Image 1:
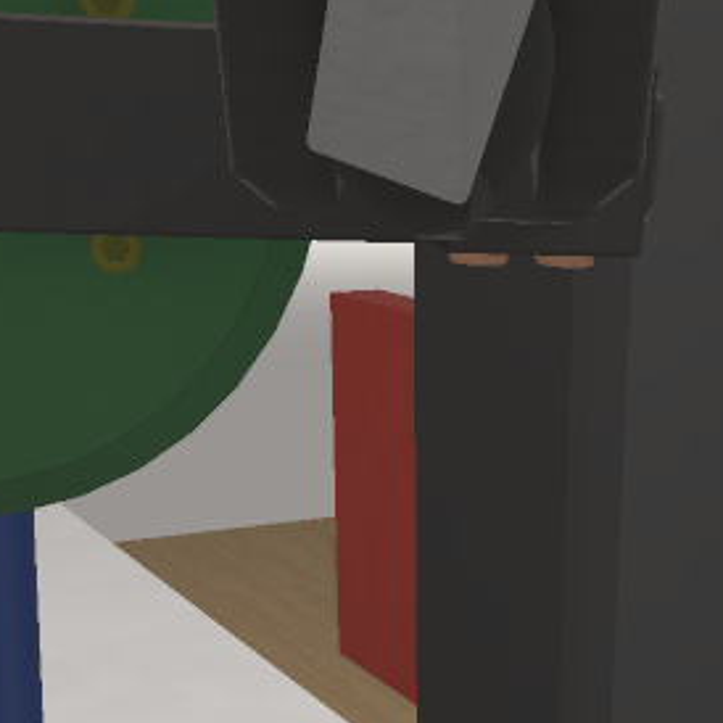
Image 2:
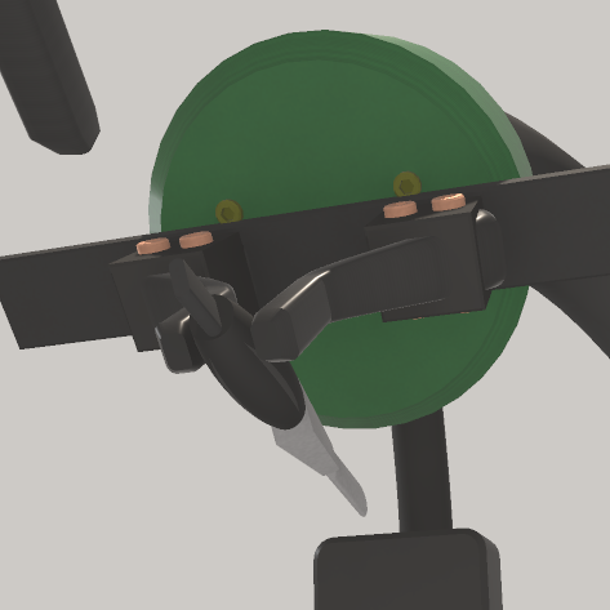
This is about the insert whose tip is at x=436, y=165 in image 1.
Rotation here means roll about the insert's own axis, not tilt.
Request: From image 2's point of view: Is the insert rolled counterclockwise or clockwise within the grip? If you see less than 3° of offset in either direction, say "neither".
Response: counterclockwise

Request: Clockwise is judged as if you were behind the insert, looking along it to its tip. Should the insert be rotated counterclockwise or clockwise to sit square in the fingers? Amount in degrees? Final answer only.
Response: counterclockwise, 19°
